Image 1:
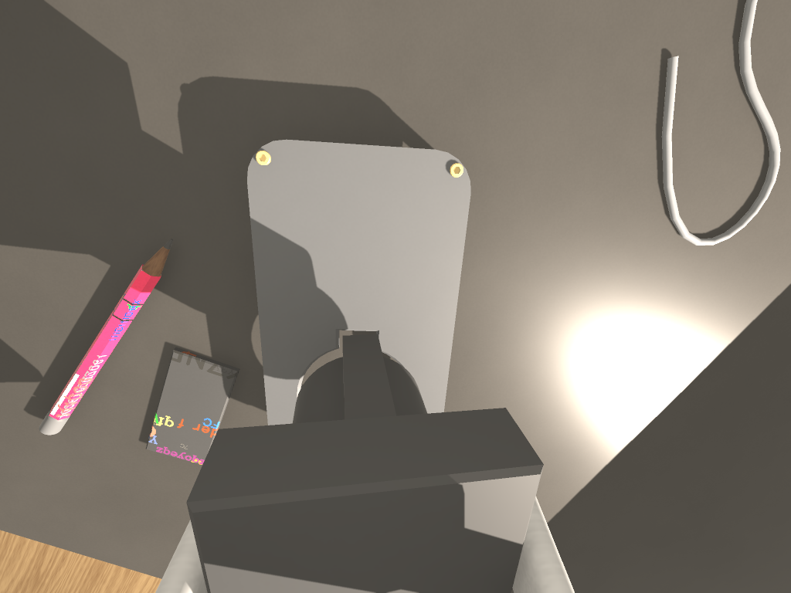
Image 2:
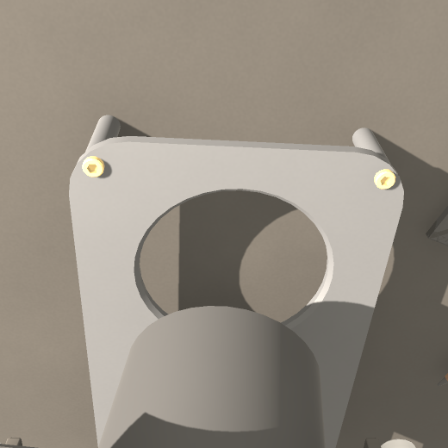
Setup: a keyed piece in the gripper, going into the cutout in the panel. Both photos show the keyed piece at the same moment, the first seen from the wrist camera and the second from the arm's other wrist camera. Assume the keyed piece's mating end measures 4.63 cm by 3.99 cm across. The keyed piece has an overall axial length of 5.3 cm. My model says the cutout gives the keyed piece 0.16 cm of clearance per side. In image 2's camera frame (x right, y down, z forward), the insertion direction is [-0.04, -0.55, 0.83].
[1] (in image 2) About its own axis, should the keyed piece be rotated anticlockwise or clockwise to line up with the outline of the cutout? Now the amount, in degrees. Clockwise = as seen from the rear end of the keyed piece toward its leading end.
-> 1° clockwise
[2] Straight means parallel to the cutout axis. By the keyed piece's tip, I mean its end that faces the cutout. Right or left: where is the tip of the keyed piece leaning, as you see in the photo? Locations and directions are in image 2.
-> right
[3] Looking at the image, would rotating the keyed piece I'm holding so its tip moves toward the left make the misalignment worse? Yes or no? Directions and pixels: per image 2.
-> No
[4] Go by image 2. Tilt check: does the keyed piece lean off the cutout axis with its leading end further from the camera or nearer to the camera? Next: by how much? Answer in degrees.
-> 1° further
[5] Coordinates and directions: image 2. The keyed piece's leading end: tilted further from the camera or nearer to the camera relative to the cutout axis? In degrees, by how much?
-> 1° further
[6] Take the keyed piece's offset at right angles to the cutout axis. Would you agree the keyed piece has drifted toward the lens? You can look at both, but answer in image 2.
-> No
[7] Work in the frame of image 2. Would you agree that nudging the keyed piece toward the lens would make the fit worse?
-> No
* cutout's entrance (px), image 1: [356, 397]
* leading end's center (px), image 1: [359, 407]
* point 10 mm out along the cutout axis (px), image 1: [354, 414]
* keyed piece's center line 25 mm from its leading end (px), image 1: [365, 471]
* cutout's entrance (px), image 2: [234, 274]
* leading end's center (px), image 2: [222, 379]
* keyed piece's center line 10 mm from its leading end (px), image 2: [217, 420]
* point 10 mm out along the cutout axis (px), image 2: [236, 304]
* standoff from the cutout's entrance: 0.020 m
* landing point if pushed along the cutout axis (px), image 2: [221, 309]
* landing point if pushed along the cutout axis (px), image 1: [362, 372]
